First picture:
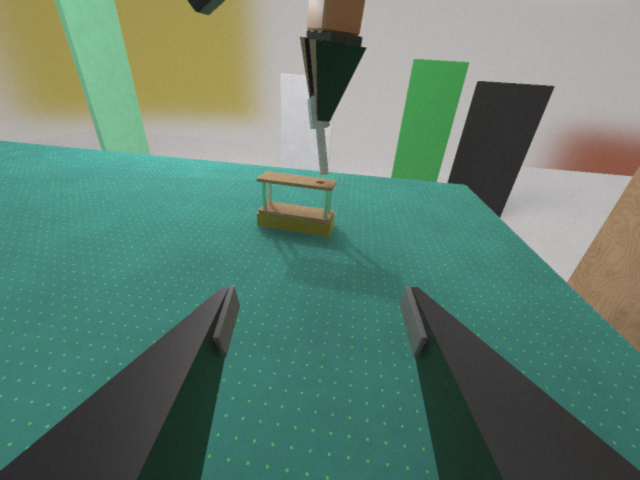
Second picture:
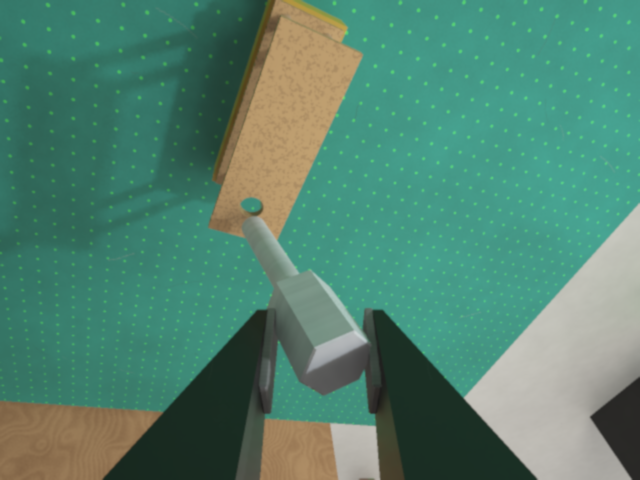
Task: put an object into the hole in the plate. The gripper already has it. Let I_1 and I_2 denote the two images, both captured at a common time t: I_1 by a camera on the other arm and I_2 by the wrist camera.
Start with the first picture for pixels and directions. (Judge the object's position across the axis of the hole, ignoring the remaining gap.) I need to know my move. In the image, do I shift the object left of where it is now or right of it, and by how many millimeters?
Left of it, 3.6 mm
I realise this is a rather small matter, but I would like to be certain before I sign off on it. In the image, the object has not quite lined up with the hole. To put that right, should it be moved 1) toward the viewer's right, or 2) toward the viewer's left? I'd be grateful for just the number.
2
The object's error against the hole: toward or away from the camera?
Away
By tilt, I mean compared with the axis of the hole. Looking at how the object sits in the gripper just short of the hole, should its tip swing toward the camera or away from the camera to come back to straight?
Its tip should swing 15° away from the camera.
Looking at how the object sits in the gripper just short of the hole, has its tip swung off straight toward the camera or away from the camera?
Its tip has swung 15° toward the camera.
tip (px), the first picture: x=324, y=174
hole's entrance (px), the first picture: x=320, y=182
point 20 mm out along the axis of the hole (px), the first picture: x=321, y=163
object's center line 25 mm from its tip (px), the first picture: x=322, y=150
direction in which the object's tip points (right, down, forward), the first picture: [0.10, 0.96, 0.24]
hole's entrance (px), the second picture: x=251, y=207
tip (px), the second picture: x=253, y=227
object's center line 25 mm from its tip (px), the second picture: x=274, y=260
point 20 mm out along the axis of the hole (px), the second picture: x=251, y=238
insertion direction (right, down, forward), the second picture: [-0.12, -0.60, 0.79]
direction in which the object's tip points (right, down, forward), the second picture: [-0.40, -0.47, 0.78]
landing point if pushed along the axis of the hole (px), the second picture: x=253, y=215
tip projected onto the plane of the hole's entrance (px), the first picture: x=324, y=182
